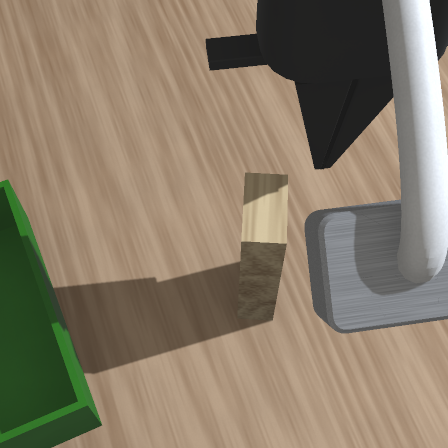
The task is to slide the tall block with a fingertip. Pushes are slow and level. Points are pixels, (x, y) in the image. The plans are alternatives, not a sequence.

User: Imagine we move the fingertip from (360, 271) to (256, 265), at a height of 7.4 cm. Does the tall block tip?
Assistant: Yes.

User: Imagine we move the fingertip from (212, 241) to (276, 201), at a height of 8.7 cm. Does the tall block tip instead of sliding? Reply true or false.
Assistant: true
